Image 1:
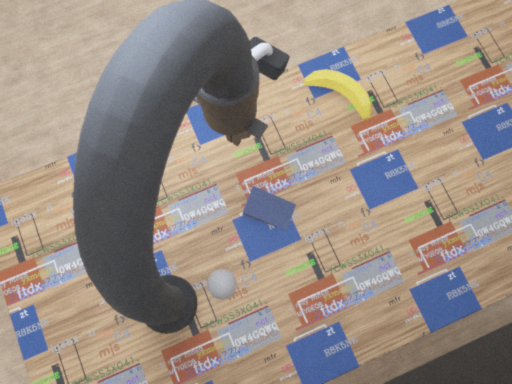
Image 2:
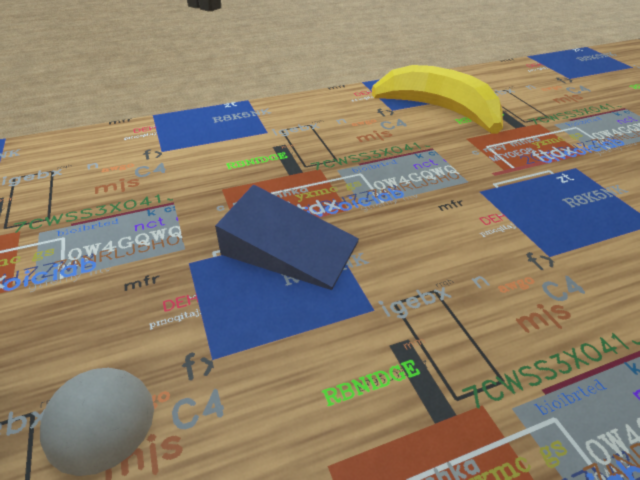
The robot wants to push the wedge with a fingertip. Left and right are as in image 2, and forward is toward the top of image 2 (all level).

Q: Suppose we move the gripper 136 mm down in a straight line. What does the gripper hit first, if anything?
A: The table
